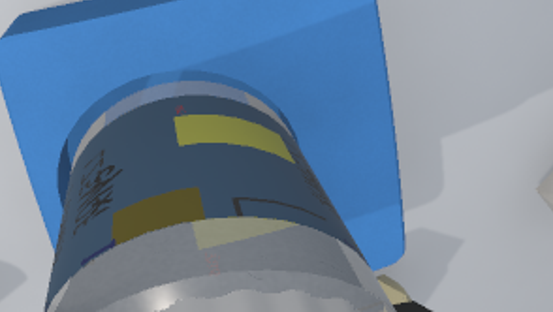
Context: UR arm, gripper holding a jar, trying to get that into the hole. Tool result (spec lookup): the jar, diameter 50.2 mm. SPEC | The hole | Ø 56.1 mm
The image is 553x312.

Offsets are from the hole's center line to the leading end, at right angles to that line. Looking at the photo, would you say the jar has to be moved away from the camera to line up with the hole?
Yes
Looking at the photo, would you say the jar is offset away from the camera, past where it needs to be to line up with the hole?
No
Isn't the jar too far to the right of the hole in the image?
Yes
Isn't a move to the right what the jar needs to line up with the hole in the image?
No
